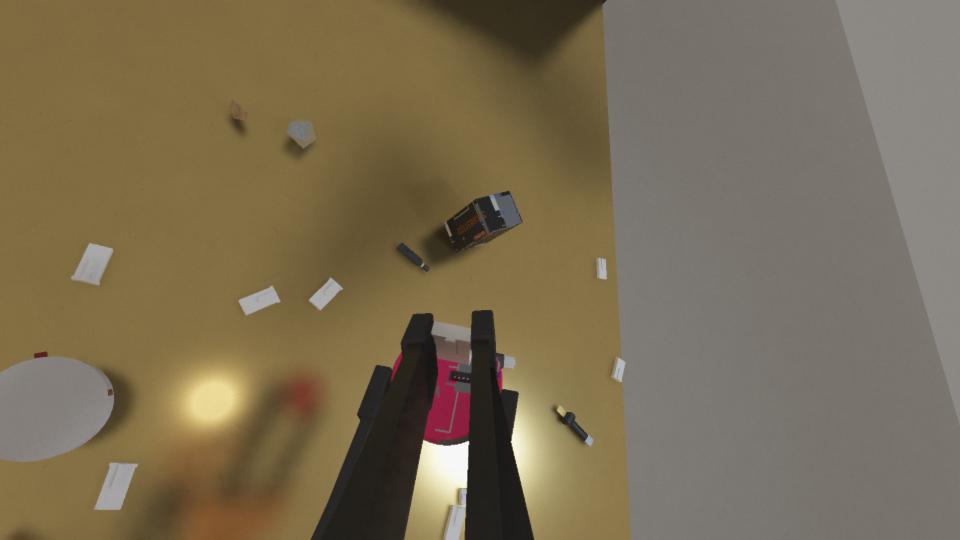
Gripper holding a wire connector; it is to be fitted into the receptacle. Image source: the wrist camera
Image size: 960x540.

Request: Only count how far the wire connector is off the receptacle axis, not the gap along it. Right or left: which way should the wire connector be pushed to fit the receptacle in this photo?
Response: It should be pushed to the right.
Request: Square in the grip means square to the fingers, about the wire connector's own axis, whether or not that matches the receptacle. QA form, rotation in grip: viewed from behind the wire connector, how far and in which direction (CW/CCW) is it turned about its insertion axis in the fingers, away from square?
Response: 14° CW
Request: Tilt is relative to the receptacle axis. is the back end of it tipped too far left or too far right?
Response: right
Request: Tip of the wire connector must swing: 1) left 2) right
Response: 2
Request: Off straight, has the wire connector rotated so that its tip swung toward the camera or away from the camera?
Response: Away from the camera
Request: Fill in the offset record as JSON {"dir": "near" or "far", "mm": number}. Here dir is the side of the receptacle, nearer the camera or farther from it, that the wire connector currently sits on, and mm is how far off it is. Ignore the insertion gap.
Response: {"dir": "far", "mm": 1.1}
